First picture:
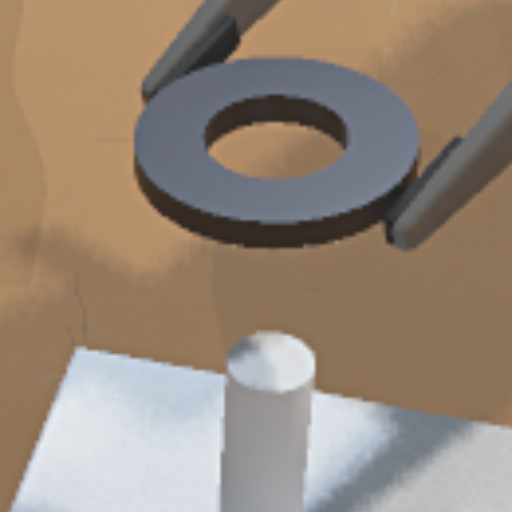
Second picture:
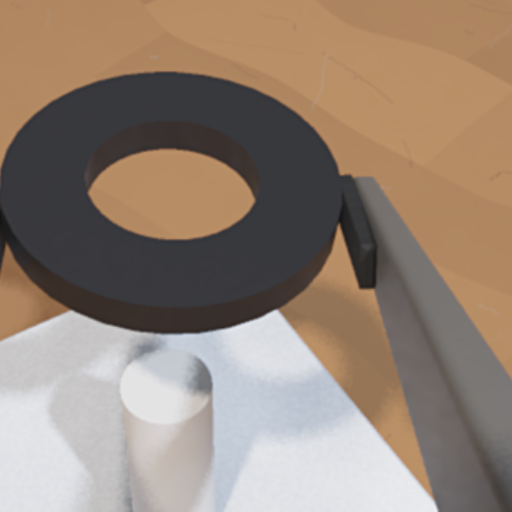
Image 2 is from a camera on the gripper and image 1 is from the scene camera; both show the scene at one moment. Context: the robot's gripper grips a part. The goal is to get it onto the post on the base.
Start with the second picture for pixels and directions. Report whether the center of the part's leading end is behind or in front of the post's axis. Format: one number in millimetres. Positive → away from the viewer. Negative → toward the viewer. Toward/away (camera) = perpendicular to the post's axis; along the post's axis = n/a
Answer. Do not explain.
-0.6

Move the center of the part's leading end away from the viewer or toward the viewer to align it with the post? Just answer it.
away

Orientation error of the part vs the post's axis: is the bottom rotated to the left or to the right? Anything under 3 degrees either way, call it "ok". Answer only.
left

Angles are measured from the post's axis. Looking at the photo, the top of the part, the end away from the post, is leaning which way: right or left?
right
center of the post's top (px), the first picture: (271, 361)
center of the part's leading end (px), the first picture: (276, 164)
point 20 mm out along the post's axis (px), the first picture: (278, 260)
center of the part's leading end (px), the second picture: (171, 206)
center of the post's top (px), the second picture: (166, 385)
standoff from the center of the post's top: 36.7 mm
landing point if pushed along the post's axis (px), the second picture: (180, 387)
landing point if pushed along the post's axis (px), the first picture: (263, 353)

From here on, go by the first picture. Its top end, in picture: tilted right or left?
left

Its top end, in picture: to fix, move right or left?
right

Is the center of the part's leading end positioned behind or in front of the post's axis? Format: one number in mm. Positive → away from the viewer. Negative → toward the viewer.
1.7

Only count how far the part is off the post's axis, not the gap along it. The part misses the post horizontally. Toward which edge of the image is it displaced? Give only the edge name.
left

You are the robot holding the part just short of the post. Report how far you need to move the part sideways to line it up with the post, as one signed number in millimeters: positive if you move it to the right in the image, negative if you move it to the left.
+1.3 mm
